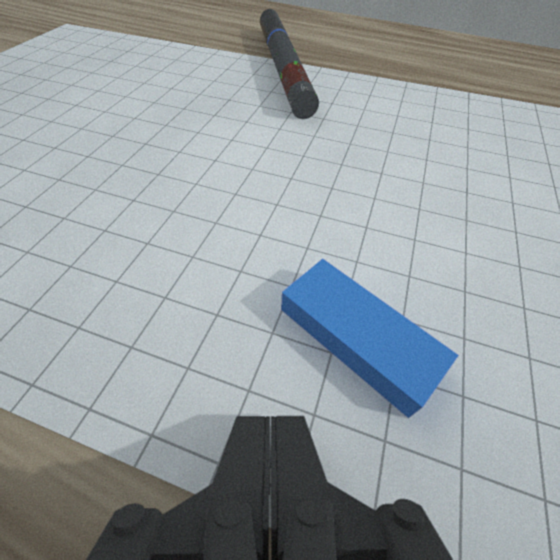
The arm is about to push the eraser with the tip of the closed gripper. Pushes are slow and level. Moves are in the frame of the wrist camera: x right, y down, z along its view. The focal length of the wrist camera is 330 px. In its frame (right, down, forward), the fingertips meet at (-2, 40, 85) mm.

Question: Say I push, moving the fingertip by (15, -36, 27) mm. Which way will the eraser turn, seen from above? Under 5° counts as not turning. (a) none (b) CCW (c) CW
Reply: c

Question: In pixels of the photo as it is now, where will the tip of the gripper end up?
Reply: (317, 290)

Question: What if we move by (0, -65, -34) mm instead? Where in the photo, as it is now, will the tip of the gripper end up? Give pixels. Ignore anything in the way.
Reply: (263, 120)

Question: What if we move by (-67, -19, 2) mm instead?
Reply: (16, 359)
